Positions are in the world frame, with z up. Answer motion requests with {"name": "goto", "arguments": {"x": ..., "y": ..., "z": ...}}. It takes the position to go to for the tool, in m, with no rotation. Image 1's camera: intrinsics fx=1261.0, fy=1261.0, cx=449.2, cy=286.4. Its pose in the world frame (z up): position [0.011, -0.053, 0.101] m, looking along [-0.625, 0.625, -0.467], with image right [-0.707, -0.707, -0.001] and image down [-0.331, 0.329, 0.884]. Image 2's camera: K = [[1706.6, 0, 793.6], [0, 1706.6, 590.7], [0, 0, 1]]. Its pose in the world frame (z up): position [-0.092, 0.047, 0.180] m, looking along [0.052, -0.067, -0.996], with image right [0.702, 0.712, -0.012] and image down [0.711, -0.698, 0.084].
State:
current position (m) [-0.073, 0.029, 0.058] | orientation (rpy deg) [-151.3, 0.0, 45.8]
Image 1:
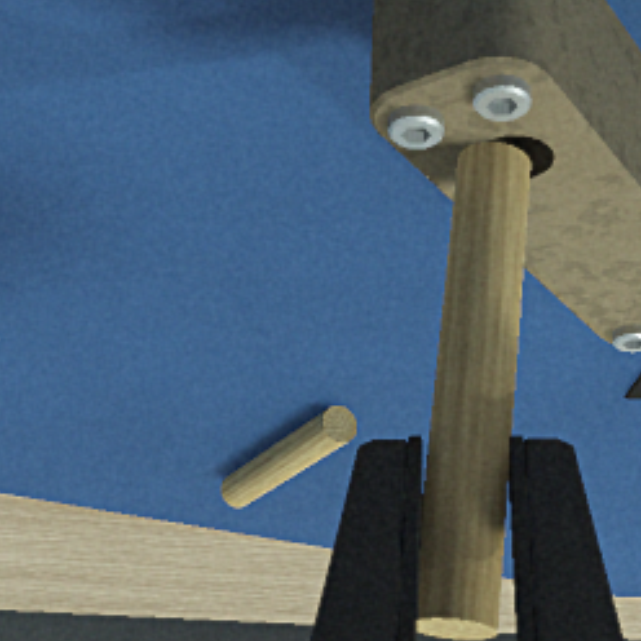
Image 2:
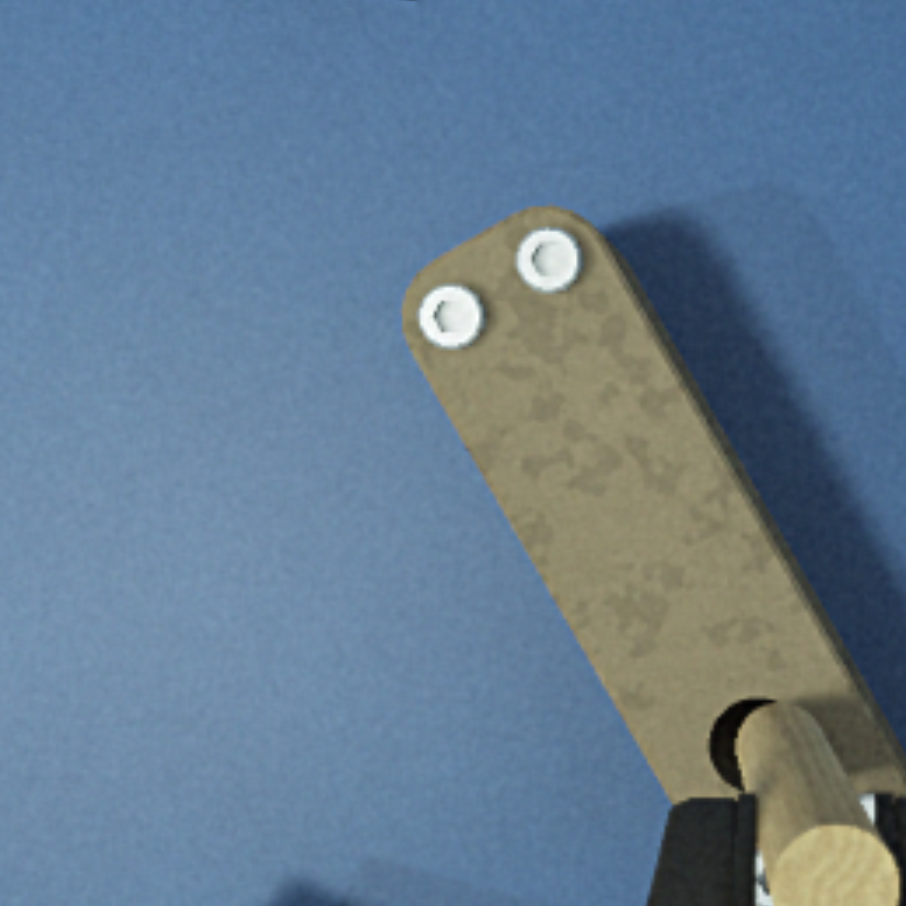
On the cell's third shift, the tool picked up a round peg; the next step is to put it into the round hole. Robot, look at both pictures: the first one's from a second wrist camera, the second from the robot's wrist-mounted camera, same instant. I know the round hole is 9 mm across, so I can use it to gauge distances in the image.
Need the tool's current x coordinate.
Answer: -0.073
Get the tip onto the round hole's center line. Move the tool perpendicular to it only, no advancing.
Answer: {"name": "goto", "arguments": {"x": -0.074, "y": 0.027, "z": 0.058}}
